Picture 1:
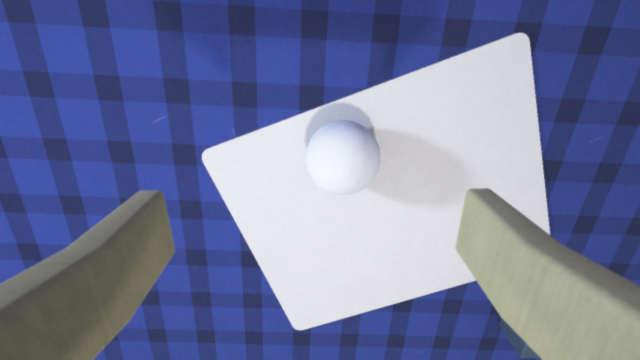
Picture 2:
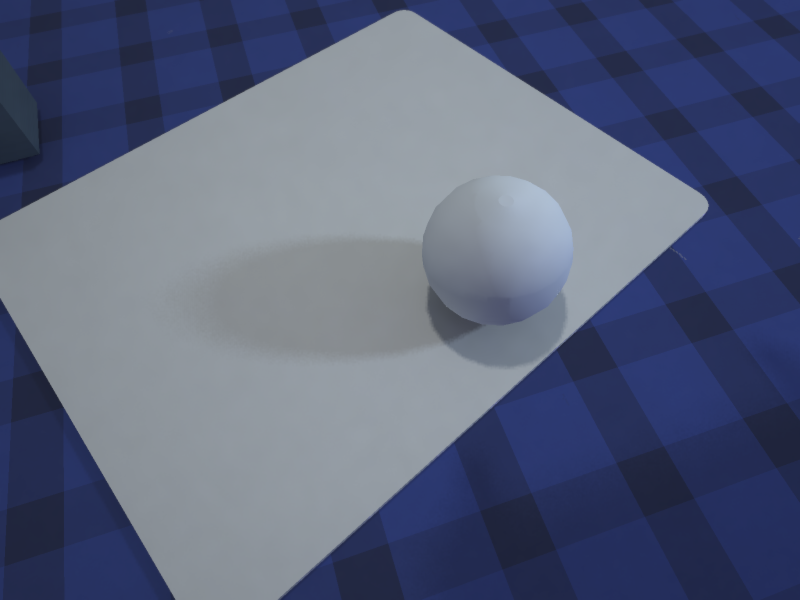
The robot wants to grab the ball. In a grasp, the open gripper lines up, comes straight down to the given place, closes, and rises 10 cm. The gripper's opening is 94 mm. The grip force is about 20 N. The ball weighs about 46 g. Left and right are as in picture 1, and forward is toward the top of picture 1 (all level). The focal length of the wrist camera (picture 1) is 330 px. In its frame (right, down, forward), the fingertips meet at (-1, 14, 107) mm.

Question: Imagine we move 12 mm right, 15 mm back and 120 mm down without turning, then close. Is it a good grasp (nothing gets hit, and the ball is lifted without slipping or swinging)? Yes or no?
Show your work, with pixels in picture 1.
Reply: Open fingertips: (263, 149) and (401, 149)
Their height above the table: 33 mm
Way in: clear.
The fingers overlap it by 20 mm from their tips.
Width at the pads: 50 mm
Once gripped, the pads press on it about 10° from head-on.
Weight: about 46 g
Center of mass: (342, 158), 8 mm horizontally from the middle of where it's gripped
The pads can hold that.
Answer: Yes

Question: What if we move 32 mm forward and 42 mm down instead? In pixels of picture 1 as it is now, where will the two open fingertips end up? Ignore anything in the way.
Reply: (198, 99) and (431, 99)

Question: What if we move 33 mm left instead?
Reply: (65, 224) and (358, 222)

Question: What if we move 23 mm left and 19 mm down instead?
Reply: (130, 197) and (380, 195)

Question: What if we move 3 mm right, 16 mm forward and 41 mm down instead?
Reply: (209, 140) and (434, 139)

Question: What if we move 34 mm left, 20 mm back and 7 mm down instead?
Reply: (94, 262) and (351, 259)

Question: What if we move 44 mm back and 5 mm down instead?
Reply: (195, 313) and (436, 311)

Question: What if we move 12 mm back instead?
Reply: (176, 252) and (454, 250)
